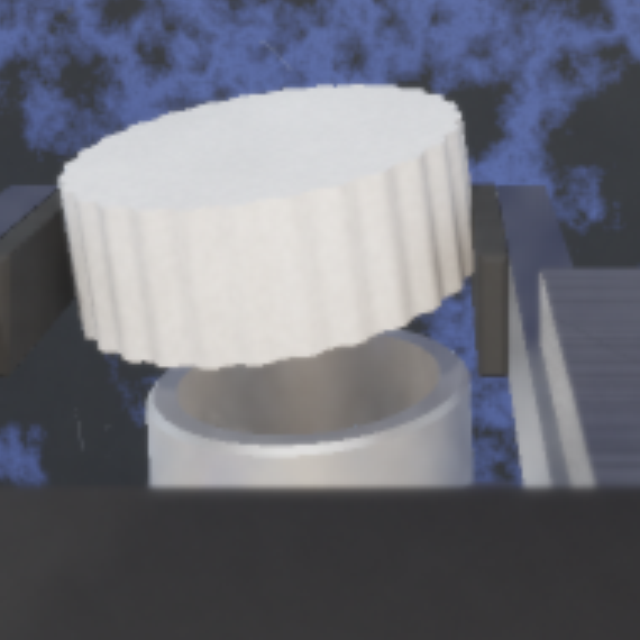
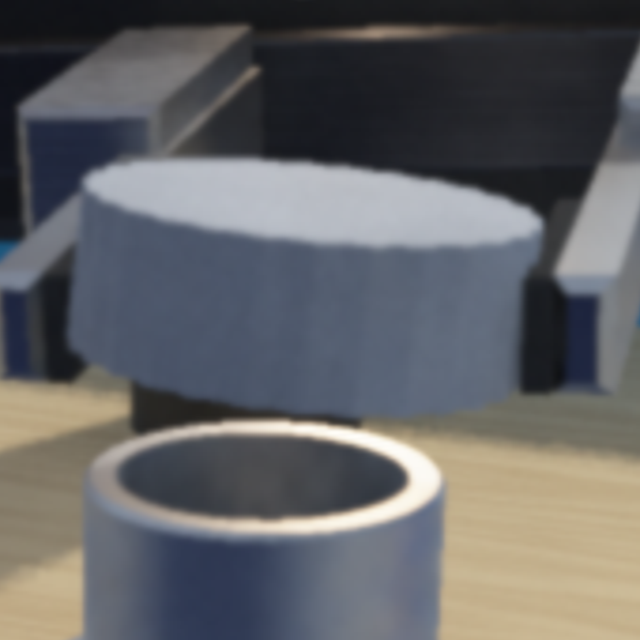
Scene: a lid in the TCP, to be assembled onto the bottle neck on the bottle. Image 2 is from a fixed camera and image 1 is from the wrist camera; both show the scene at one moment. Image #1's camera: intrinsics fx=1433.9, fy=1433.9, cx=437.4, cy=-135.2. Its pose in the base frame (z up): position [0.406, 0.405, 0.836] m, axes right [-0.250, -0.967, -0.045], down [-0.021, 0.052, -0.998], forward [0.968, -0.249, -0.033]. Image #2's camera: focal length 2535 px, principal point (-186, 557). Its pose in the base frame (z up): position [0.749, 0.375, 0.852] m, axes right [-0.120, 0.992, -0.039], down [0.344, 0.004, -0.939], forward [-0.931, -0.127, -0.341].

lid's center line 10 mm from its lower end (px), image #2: (304, 240)
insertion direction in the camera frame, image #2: [0.04, 0.94, 0.34]

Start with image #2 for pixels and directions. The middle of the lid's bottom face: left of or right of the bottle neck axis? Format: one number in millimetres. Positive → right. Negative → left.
2.1
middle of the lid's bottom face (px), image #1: (282, 277)
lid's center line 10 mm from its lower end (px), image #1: (268, 175)
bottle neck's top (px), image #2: (262, 474)
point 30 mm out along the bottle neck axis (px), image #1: (294, 65)

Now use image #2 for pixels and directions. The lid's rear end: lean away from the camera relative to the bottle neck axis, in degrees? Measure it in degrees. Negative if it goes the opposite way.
3

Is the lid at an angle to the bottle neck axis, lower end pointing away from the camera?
no
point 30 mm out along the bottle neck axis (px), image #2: (270, 123)

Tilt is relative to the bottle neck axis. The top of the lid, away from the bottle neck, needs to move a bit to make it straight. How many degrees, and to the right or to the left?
5° to the left

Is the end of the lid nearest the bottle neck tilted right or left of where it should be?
left
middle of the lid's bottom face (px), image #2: (290, 357)
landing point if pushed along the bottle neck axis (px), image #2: (287, 472)
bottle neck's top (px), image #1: (309, 378)
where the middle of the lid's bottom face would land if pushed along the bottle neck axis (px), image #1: (287, 383)
